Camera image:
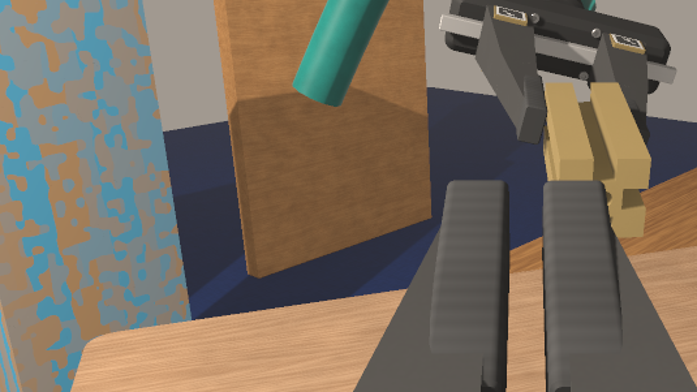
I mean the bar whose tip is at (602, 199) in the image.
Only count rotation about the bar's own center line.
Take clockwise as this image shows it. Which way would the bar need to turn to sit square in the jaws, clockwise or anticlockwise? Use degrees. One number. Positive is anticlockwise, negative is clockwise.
-13
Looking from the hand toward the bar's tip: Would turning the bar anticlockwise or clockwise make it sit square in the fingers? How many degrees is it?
anticlockwise, 13°
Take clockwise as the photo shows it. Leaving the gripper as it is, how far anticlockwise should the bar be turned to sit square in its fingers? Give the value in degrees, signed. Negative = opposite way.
-13
